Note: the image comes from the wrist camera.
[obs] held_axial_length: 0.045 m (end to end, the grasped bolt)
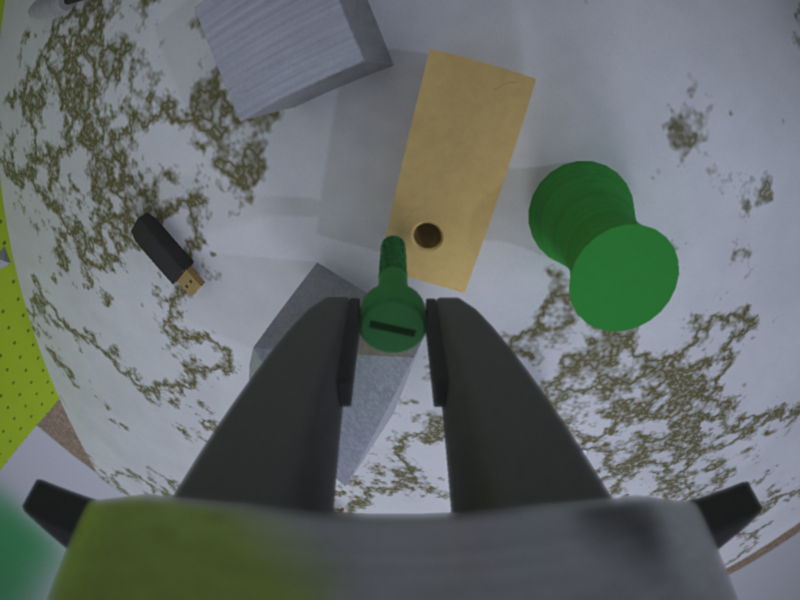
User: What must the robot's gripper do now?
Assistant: Swing the grasped bolt's tail end 10 degrees left and 4 degrees away from the camera, pivoting on its tip. Shift the grasped bolt 9 mm right and 5 mm towards the camera. Then guide it straight in.
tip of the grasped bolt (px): (393, 246)
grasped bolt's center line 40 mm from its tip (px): (392, 317)
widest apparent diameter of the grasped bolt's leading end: 24 px
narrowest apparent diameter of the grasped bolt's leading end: 22 px
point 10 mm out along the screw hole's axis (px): (423, 249)
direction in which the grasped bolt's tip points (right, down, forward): [-0.01, -0.53, 0.85]
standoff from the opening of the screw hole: 6 mm
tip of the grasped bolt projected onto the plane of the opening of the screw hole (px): (396, 239)
